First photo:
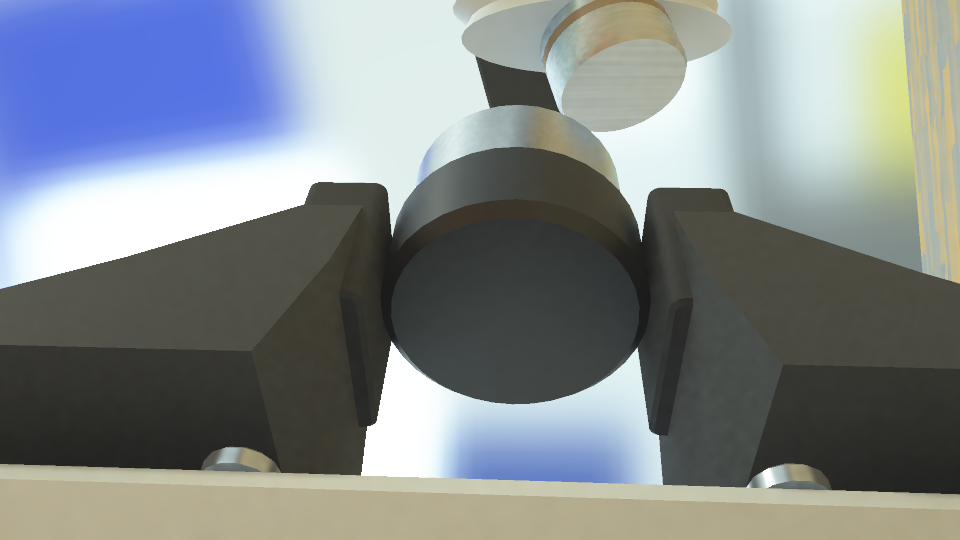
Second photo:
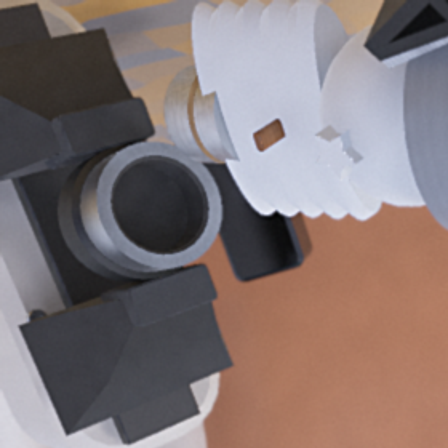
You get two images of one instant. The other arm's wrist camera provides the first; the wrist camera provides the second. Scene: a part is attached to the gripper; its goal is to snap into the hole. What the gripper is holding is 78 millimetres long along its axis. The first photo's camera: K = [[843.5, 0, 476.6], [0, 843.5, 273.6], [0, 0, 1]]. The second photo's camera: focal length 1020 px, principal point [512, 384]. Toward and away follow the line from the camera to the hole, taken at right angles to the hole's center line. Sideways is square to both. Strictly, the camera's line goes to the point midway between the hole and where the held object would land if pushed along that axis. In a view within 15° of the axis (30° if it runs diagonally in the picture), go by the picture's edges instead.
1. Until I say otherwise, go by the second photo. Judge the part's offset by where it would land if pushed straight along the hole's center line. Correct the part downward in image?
Yes
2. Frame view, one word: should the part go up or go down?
down
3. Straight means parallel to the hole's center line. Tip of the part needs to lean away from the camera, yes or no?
Yes
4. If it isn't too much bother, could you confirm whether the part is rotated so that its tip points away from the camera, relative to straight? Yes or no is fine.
No
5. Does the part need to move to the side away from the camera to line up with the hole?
No
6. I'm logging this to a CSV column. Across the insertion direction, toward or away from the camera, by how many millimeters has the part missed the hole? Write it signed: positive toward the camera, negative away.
-9.1
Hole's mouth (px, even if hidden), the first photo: [516, 196]
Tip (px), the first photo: [623, 88]
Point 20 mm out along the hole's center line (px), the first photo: [518, 122]
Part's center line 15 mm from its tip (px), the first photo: [593, 14]
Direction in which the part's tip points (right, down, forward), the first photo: [0.21, 0.84, -0.51]
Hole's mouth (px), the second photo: [161, 205]
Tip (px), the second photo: [198, 114]
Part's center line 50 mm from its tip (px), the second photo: [408, 113]
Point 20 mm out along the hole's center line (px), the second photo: [197, 193]
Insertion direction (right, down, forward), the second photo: [-0.62, -0.02, 0.78]
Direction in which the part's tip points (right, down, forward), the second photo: [-0.88, -0.12, 0.46]
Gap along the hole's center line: 15.9 mm
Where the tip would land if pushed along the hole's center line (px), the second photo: [169, 128]
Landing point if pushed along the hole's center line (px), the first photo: [634, 146]
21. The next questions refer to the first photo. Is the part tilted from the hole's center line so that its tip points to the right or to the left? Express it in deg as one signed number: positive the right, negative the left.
12
